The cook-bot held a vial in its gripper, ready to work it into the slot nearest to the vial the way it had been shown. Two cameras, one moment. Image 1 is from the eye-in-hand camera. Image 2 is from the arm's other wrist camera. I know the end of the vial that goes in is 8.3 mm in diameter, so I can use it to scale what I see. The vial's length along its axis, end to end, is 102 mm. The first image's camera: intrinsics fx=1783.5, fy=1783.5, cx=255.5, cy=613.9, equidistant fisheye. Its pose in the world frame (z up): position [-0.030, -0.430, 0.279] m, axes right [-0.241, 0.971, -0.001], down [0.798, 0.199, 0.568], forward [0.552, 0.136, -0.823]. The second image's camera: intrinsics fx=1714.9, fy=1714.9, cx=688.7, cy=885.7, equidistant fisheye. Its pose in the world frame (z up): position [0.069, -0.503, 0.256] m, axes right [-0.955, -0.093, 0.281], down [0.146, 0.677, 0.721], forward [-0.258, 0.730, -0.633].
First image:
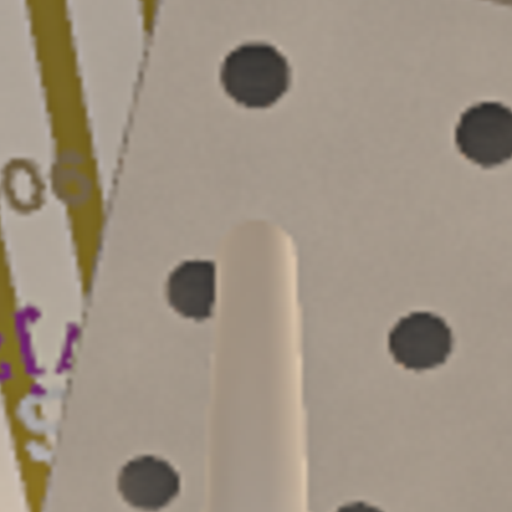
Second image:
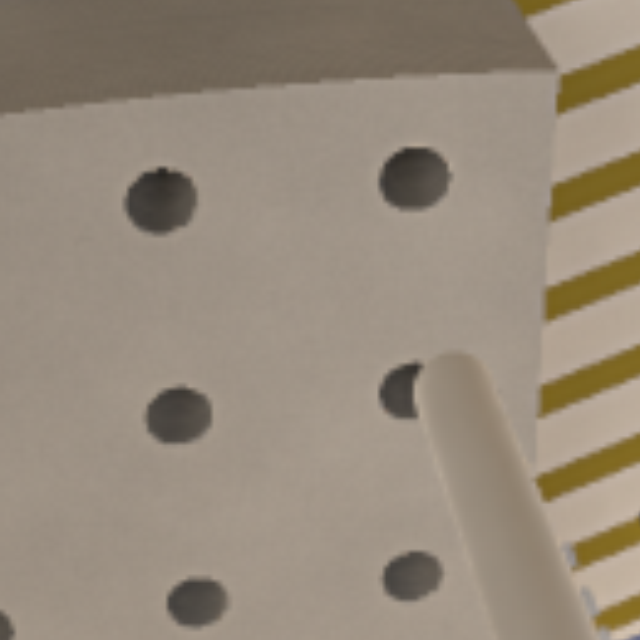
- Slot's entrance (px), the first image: [255, 75]
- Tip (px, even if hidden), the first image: [255, 253]
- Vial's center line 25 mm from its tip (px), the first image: [255, 357]
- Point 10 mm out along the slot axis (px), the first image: [255, 99]
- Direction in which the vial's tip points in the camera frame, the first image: [0.00, -0.56, 0.83]
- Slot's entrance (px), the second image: [414, 179]
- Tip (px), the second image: [451, 383]
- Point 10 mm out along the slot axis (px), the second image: [427, 212]
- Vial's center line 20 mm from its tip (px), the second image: [490, 491]
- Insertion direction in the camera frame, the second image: [-0.28, -0.72, 0.63]
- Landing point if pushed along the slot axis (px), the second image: [383, 189]
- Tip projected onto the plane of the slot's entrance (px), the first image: [256, 106]

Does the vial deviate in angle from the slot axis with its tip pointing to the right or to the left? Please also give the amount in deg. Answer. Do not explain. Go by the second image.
0°

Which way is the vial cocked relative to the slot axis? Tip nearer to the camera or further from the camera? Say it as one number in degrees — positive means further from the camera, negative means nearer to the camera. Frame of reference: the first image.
0
